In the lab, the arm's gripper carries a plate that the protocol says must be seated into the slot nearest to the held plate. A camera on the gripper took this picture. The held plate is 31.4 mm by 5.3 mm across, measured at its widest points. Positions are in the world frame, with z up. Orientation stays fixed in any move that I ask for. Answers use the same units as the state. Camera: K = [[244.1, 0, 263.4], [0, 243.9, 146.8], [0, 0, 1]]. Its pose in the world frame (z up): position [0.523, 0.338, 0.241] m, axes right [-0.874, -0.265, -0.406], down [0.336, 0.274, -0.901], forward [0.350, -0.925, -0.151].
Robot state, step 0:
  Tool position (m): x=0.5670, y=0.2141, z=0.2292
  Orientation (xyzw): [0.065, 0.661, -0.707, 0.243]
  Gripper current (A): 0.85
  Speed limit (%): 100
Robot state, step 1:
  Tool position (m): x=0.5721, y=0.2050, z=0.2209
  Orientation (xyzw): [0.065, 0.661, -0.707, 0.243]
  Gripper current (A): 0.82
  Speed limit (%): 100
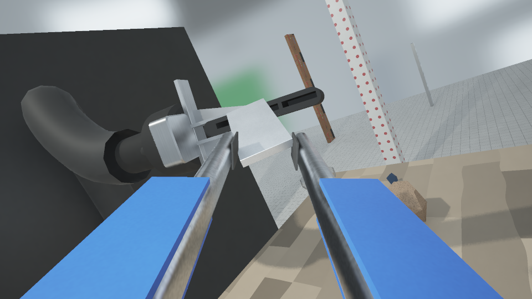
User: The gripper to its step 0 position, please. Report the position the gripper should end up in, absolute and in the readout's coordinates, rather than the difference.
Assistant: x=0.5670, y=0.2141, z=0.2292
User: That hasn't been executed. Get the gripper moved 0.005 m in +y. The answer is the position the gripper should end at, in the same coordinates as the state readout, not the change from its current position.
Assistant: x=0.5721, y=0.2100, z=0.2209
